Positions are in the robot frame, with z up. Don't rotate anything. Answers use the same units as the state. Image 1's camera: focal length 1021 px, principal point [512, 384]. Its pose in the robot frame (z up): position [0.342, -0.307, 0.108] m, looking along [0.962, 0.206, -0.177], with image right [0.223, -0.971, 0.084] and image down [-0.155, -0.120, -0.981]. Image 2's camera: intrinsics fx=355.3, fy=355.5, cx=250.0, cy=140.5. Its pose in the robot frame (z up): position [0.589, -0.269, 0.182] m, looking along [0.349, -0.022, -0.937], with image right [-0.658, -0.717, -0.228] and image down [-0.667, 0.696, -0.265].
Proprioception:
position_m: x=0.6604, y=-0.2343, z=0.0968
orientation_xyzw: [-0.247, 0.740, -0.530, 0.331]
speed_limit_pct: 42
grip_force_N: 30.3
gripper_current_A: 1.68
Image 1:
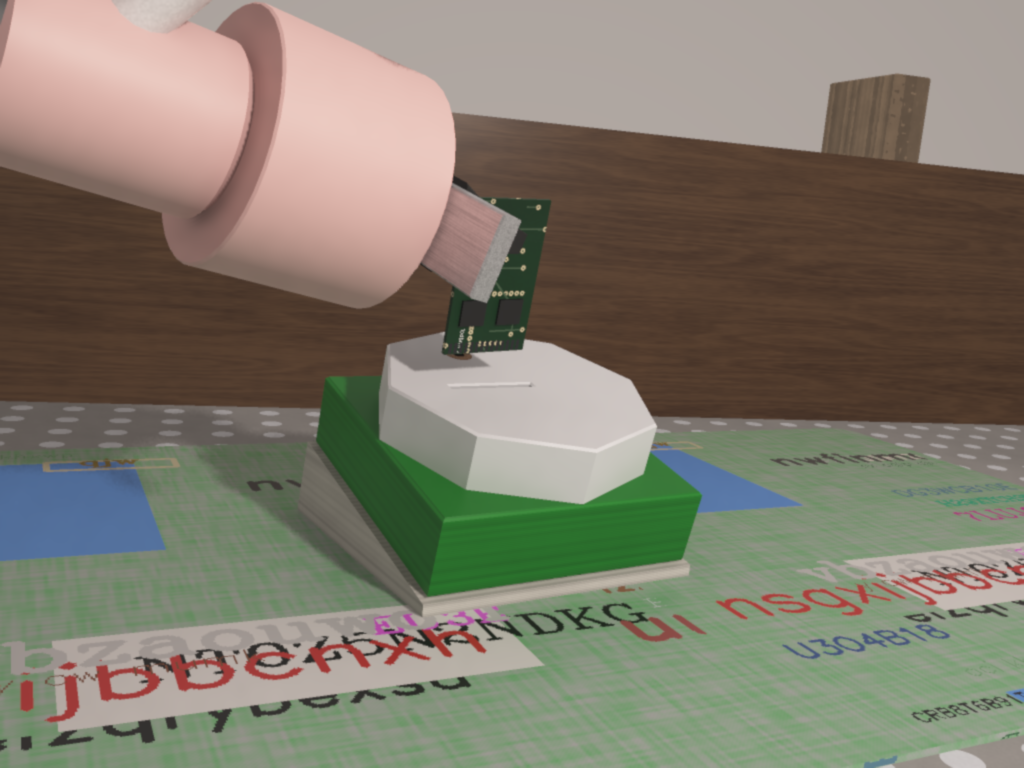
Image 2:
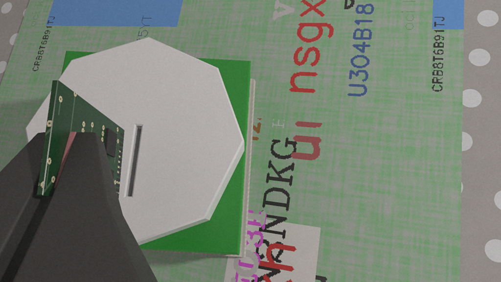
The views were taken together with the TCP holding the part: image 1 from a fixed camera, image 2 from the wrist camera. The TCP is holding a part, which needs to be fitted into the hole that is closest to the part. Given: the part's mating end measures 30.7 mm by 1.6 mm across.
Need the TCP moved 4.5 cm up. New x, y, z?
x=0.6604, y=-0.2343, z=0.1418

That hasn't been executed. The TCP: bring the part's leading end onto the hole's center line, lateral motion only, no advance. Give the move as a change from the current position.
x=0.0031, y=-0.0049, z=-0.0003

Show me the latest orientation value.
[-0.247, 0.740, -0.530, 0.331]
